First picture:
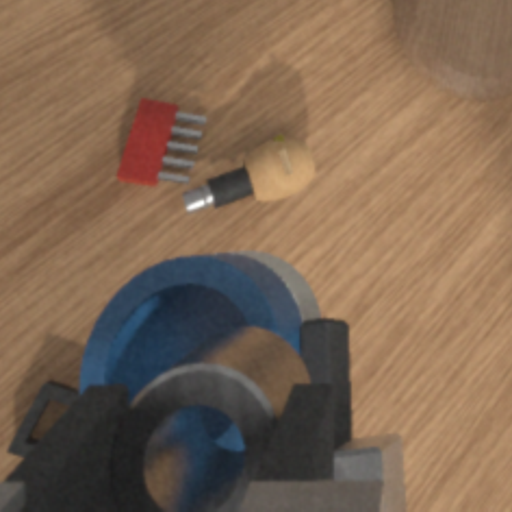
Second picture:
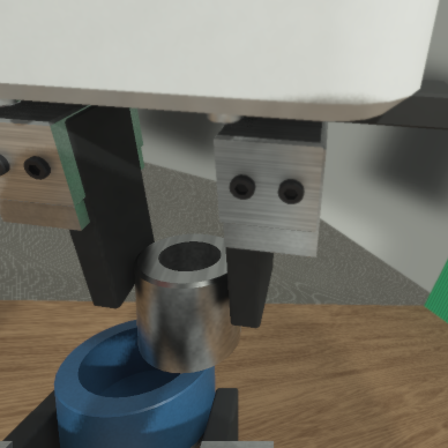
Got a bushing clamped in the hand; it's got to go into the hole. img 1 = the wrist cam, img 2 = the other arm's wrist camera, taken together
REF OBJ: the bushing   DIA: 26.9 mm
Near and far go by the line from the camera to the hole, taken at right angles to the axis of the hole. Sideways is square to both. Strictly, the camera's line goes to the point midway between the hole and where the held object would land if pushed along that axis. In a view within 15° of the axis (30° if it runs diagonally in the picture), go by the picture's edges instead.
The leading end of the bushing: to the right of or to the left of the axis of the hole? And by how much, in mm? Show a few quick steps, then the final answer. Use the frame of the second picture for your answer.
Leading end at (191, 333), hole at (139, 355)
Gap along the axis ≈ 11.2 mm
Pushed straight in, it lands at (192, 370)
Its miss has a component of 52.6 px to the right
Scale that way ≈ 3.75 px/mm
Offset = 52.6 / 3.75 = 14.0 mm
So: Right, 14.0 mm
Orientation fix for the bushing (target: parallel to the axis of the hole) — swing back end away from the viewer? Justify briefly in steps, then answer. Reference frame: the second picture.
Leading end at (191, 333)
20 mm back along its center line: (190, 267)
If it were straight, that would be at (188, 263)
The difference has a component of 3.9 px toward the viewer
At about 1.52 px/mm, that's 3.9 / 1.52 = 2.6 mm
Its back end leans asin(2.6 / 20) = 7° that way, so its leading end points away from the viewer
So: Yes
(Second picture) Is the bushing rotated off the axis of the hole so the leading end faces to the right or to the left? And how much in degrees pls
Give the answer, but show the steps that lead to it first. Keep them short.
Leading end at (191, 333)
20 mm back along its center line: (190, 267)
If it were straight, that would be at (188, 263)
The difference has a component of 1.0 px to the right
At about 3.97 px/mm, that's 1.0 / 3.97 = 0.3 mm
Its back end leans asin(0.3 / 20) = 1° that way, so its leading end points to the left
So: Left, 1°
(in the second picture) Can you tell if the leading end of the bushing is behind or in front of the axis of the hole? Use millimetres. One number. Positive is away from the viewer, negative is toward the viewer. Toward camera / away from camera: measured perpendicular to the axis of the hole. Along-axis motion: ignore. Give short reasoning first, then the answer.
The second picture: leading end at (191, 333), hole at (139, 355)
The first picture: leading end at (240, 404), hole at (179, 367)
Let g be the gap along the axis, d the offset away from the second picture's camera, and s the offset to the right in the second picture
s ≈ 14.0 mm
In the second picture it looks 2.5 mm out along the axis: 0.83 g + 0.55 d - 0.04 s = 2.5
In the first picture it looks 10.4 mm across the axis (down is positive): -1.0 d - 0.07 s = 10.4
Solving: g = 11.2 mm, d = -11.4 mm
So: -11.4
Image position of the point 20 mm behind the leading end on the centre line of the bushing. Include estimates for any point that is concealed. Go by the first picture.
(202, 450)
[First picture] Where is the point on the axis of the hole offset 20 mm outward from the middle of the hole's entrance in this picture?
(129, 388)
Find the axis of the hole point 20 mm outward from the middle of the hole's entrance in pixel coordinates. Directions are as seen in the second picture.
(135, 291)
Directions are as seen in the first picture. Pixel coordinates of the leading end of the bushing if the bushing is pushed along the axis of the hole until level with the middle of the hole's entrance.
(260, 390)
